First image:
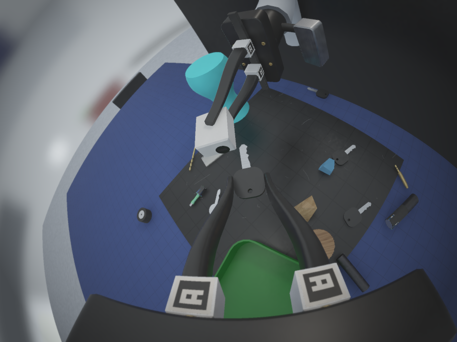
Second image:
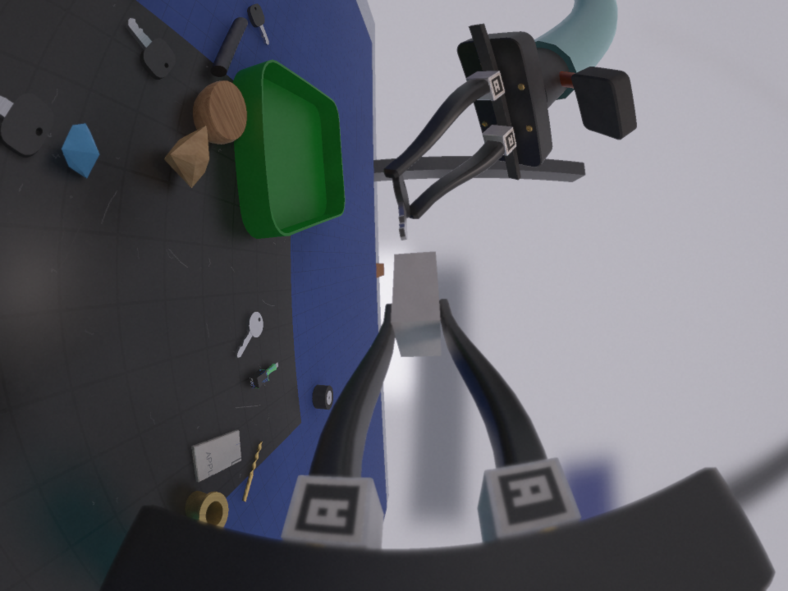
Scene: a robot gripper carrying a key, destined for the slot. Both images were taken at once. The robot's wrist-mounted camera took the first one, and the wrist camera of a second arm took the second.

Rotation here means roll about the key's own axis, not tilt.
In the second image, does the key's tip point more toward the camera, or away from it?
toward
